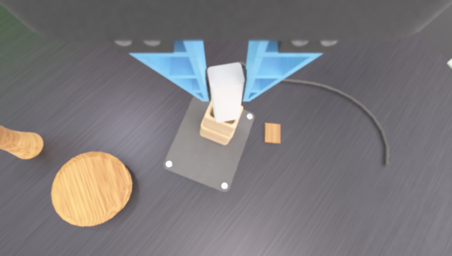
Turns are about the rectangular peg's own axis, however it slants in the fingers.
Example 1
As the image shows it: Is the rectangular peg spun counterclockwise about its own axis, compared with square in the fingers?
yes

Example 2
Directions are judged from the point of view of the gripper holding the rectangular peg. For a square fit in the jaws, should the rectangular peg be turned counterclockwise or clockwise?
clockwise

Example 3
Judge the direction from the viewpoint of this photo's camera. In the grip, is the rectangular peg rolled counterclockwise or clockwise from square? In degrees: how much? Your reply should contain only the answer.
counterclockwise, 10 deg
